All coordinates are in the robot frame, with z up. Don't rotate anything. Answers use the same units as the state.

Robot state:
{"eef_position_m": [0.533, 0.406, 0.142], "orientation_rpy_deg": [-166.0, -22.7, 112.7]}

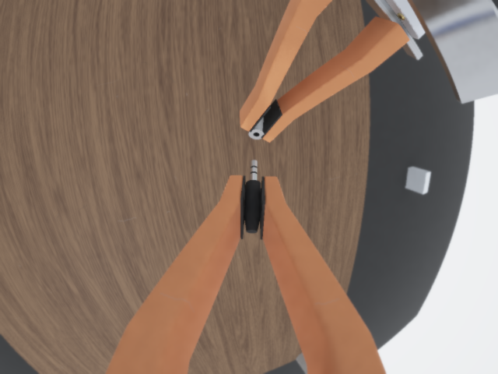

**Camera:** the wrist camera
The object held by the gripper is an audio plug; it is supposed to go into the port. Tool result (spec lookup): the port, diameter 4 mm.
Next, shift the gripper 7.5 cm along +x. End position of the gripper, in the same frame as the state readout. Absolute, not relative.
[0.608, 0.406, 0.142]
